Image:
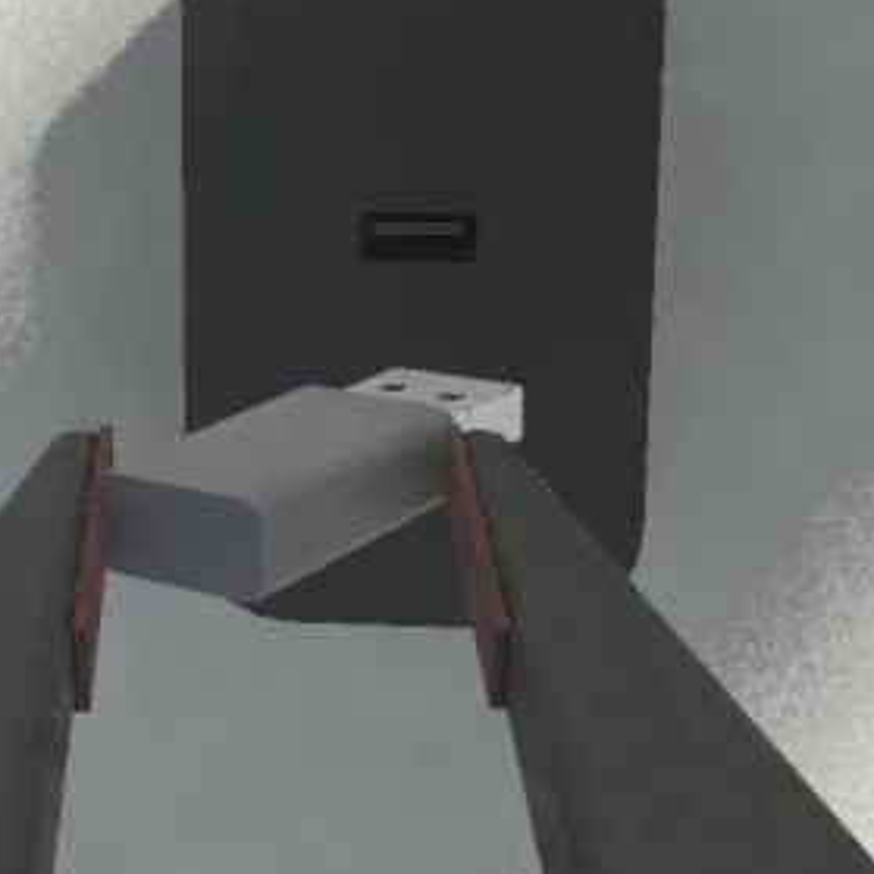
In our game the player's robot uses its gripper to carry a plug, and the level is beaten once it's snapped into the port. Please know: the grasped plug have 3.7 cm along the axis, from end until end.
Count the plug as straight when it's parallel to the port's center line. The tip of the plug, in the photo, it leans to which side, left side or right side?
right

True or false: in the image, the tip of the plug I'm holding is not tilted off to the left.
True

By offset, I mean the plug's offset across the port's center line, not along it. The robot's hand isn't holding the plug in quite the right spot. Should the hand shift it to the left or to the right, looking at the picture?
It should shift it to the left.

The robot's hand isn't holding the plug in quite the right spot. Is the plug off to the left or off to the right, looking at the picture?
It's off to the right.

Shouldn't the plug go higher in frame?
Yes

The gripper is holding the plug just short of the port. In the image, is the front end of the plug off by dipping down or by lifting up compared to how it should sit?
up

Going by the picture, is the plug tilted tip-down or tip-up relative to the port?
tip-up

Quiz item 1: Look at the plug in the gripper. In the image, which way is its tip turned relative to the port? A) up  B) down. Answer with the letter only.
A
